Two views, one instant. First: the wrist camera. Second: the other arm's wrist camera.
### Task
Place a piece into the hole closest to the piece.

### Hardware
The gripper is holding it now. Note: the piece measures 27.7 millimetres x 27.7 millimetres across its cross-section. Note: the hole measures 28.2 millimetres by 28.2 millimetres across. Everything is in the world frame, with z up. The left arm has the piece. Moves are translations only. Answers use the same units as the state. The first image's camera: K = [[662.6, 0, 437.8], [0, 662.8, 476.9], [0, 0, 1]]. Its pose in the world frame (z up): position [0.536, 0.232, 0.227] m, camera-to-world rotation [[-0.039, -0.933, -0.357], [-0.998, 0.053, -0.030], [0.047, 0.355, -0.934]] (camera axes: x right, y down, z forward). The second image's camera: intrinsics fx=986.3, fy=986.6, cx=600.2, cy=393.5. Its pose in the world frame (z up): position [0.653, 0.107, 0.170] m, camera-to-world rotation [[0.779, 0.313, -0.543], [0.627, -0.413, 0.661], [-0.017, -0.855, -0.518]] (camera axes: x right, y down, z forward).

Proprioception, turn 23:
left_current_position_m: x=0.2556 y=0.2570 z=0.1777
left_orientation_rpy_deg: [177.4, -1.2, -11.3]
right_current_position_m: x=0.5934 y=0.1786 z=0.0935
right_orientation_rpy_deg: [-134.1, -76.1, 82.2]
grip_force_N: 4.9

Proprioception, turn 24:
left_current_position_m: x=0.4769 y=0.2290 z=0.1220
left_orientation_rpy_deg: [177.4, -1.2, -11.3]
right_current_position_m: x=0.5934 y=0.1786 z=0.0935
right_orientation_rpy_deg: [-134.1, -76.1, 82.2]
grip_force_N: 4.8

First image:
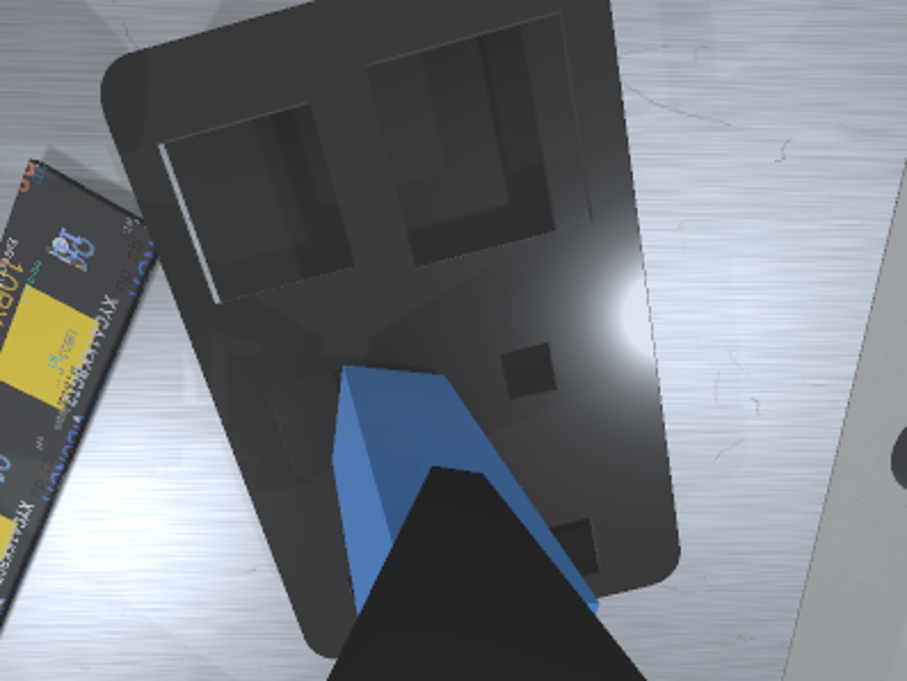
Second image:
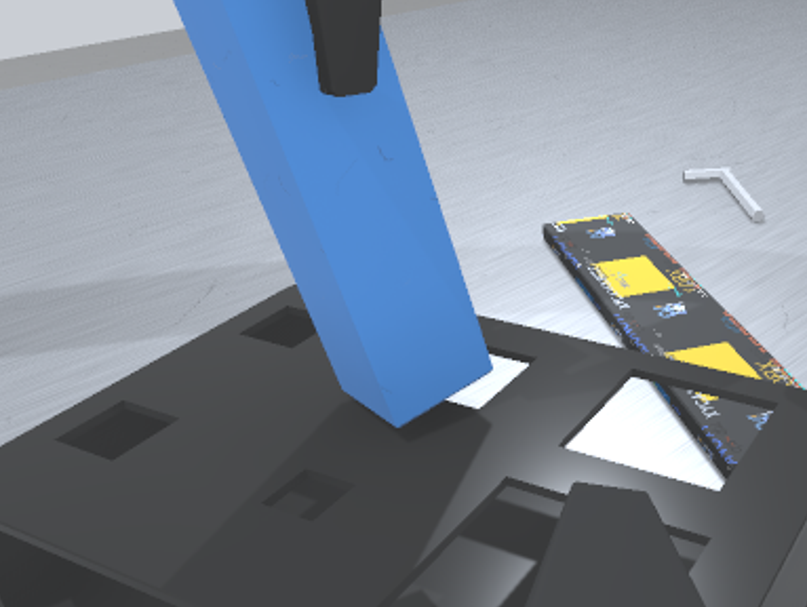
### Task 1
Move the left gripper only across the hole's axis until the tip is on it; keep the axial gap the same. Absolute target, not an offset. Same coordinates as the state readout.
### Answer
x=0.4743 y=0.2461 z=0.1220
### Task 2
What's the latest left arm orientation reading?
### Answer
[177.4, -1.2, -11.3]
